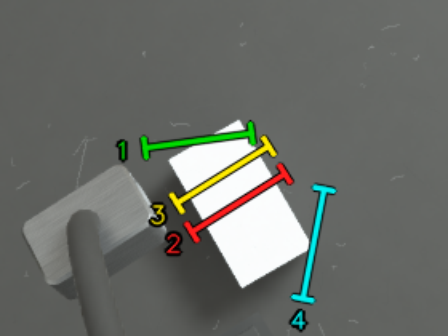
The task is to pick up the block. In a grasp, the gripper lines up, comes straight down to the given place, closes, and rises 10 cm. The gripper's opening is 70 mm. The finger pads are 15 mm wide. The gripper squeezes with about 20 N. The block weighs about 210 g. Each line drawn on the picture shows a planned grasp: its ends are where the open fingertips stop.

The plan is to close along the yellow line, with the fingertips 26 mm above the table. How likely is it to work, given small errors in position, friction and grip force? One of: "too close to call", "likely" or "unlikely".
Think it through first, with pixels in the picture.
Open fingertips: (176, 203) and (268, 146)
Way in: clear.
The fingers overlap it by 25 mm from their tips.
Width at the pads: 50 mm
Once gripped, the pads press on it head-on.
Weight: about 210 g
Center of mass: (241, 206), 24 mm horizontally from the middle of where it's gripped
The pads can hold that.
Answer: likely
